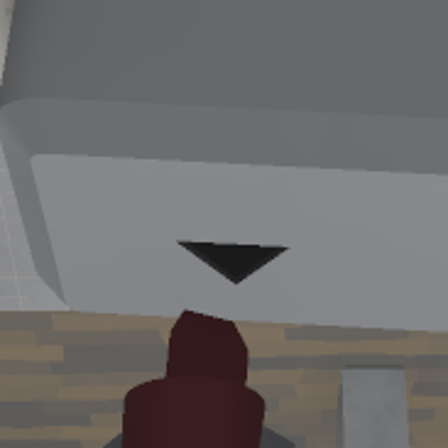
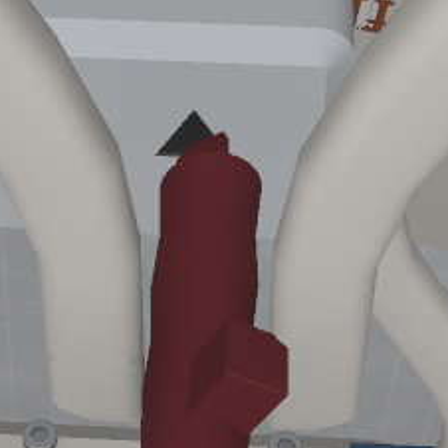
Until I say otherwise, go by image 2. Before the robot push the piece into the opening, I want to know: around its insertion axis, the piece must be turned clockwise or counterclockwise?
Counterclockwise

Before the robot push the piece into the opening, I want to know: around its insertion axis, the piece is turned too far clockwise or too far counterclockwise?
Too far clockwise

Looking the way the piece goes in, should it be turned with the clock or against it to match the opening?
Against it

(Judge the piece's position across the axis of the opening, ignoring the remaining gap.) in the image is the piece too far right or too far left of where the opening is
too far right

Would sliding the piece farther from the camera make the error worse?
No

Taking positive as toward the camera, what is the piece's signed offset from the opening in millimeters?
+2.7 mm

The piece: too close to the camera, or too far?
Too close
